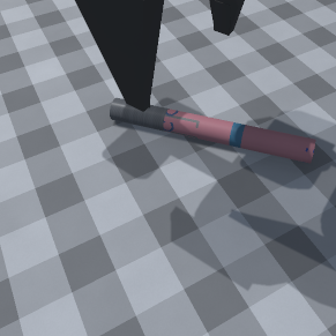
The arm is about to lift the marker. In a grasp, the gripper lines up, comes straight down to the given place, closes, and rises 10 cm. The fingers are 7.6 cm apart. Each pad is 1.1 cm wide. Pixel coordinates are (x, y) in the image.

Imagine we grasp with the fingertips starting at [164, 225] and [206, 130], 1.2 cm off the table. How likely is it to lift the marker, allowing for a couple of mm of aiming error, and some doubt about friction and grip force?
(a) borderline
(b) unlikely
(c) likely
b
